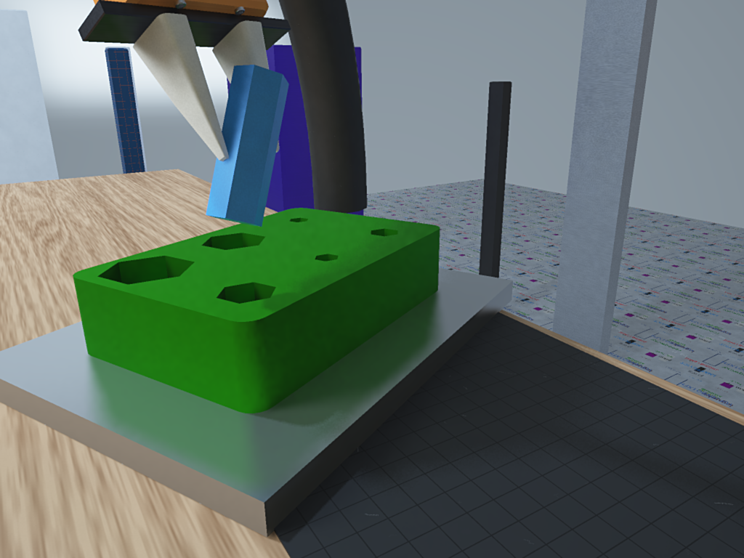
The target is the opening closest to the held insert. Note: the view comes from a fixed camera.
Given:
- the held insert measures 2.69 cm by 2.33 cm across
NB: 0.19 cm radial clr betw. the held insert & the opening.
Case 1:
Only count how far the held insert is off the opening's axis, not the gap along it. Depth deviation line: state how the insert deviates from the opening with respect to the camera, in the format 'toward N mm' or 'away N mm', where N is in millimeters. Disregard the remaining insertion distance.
toward 6.2 mm

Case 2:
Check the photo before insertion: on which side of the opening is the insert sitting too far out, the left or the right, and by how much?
The left, 2.9 mm

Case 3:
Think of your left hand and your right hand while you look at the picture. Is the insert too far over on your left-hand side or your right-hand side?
It's too far over on the left-hand side.

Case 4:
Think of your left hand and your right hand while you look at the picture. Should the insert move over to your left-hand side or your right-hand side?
It should move over to the right-hand side.

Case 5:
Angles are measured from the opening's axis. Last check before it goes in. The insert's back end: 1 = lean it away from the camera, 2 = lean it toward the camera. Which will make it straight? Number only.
2

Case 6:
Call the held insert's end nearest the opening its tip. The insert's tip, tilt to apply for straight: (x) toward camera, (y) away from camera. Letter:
y

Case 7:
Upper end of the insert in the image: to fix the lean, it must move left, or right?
left

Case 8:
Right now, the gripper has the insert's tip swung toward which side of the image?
Left
